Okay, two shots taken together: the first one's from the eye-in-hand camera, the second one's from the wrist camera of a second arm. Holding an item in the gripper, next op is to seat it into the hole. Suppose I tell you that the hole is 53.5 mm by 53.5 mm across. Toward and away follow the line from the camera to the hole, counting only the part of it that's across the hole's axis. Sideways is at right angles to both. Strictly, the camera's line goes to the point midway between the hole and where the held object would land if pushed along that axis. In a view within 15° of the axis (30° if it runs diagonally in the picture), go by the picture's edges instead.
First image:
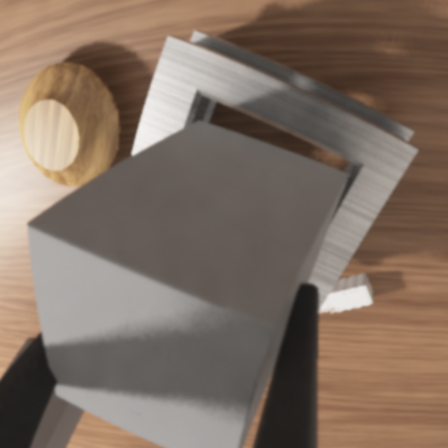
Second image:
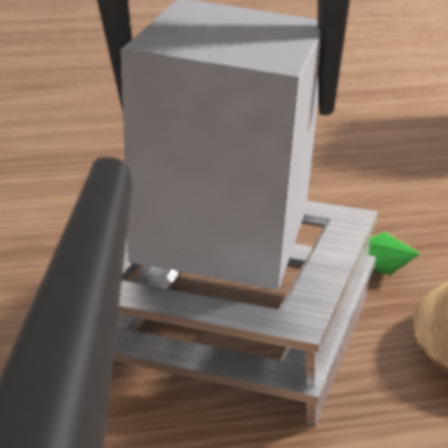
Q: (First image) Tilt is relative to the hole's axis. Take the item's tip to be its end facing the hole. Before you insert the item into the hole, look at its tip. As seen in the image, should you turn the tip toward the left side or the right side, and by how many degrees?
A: The left side, 6 degrees

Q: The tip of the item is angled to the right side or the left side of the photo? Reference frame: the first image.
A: It is angled to the right side.

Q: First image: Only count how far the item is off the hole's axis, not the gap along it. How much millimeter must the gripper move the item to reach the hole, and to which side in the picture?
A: 4.1 mm to the left

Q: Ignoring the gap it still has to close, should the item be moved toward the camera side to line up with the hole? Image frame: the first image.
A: Yes

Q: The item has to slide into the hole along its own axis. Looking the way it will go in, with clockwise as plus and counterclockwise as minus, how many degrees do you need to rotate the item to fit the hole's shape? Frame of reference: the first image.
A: +7°

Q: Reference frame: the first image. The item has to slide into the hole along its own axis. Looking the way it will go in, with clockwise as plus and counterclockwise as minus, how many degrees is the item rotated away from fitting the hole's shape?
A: -7°

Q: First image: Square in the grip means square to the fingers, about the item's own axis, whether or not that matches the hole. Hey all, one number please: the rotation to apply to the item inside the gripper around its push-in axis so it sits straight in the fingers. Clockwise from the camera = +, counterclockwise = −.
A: -23°

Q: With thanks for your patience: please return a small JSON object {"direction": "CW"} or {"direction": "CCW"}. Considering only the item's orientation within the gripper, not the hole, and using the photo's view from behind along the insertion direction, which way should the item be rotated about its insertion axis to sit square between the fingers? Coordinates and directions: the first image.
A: {"direction": "CCW"}

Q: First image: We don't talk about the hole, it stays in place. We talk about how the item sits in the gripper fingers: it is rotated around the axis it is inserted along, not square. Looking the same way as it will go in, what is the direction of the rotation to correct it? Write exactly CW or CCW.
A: CCW
